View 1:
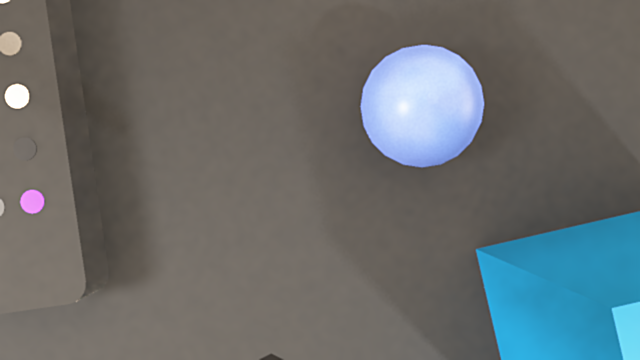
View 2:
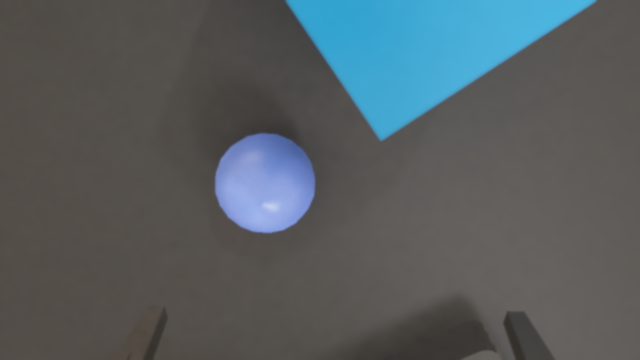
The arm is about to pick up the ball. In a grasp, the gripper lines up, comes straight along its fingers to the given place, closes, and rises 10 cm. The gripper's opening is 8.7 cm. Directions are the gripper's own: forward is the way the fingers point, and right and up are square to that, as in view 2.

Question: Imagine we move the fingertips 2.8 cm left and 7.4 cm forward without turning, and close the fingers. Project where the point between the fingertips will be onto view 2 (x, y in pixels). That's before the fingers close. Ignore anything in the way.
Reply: [264, 158]

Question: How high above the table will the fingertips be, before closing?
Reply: 0.5 cm

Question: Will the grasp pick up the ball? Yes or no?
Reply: Yes

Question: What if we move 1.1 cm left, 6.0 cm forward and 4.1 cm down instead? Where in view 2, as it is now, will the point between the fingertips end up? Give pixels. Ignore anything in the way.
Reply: [308, 259]

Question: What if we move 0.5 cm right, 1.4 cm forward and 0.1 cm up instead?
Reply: [352, 271]

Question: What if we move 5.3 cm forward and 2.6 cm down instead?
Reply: [334, 244]
